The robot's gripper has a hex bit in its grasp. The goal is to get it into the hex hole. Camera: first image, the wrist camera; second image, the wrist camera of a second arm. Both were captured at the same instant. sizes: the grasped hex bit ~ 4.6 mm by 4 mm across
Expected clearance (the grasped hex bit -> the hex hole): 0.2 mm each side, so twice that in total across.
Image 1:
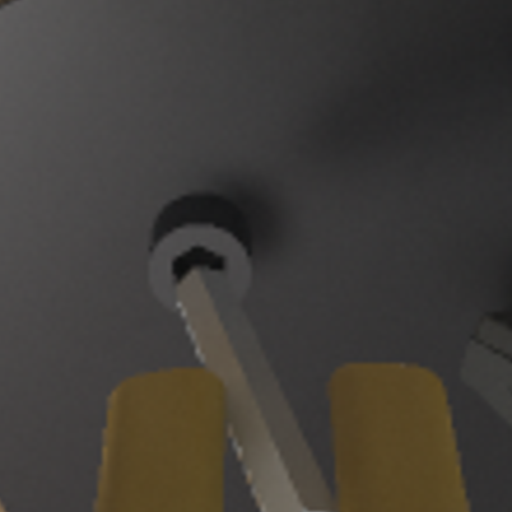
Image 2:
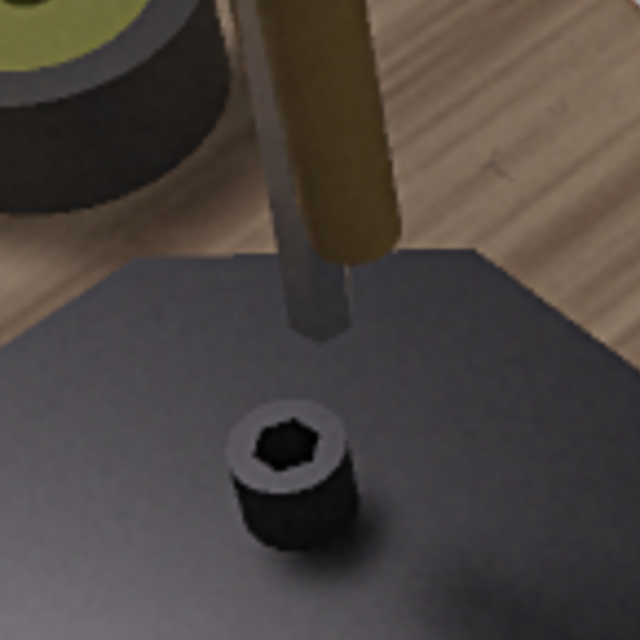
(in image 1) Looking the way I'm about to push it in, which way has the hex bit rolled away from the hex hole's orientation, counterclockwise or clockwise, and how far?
Counterclockwise, 9°.
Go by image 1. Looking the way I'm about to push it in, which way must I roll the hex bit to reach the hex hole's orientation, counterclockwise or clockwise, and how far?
Clockwise, 9°.
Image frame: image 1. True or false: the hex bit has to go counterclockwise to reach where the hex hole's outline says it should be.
False.
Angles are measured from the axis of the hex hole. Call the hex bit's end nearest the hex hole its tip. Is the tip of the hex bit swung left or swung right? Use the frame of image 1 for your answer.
It's swung left.
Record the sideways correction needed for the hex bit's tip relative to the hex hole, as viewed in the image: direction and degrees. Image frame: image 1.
Right, 11°
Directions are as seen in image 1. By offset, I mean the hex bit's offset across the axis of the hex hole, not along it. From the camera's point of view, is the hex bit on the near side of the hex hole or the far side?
The near side.
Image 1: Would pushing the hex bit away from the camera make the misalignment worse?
No
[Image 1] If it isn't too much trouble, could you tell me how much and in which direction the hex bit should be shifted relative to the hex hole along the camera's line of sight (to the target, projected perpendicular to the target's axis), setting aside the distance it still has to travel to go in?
4 mm away from the camera
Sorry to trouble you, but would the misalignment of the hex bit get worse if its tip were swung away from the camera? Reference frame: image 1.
Yes
